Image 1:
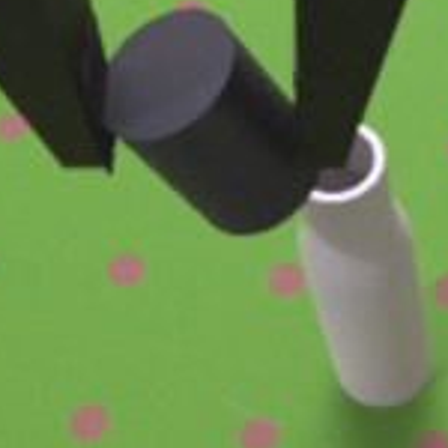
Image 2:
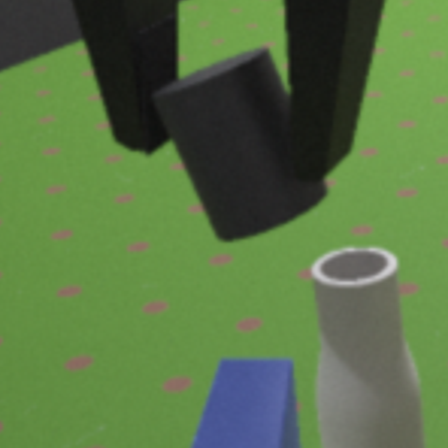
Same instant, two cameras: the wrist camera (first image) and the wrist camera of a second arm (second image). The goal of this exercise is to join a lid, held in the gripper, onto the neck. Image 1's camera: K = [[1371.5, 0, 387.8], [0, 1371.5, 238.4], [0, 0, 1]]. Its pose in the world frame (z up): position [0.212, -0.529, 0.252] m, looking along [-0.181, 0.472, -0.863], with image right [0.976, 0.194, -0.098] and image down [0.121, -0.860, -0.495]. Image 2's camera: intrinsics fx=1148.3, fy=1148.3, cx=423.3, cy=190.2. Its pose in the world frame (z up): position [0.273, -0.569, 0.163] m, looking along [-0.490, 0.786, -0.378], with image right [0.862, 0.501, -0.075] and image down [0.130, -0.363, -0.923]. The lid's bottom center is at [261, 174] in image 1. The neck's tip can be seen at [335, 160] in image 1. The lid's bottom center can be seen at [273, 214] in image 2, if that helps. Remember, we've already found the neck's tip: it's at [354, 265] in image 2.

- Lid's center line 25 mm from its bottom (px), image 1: [168, 77]
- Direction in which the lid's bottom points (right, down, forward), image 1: [0.40, 0.46, 0.79]
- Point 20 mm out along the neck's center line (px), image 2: [342, 160]
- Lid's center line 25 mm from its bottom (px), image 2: [212, 76]
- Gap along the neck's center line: 14 mm
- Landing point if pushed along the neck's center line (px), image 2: [283, 289]
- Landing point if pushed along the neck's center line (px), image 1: [277, 223]
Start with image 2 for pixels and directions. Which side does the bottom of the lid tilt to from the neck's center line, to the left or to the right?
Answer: Right
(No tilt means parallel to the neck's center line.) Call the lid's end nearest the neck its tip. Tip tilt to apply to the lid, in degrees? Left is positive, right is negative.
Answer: +16°
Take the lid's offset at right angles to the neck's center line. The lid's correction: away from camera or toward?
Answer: Away from the camera.
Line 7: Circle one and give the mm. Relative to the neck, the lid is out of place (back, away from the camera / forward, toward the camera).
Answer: Forward, toward the camera, 6 mm
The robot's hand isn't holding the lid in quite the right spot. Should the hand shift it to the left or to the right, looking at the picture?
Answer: It should shift it to the right.
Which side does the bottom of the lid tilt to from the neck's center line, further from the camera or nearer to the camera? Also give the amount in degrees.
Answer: Nearer, 9°
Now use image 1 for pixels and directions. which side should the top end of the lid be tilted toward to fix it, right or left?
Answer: right
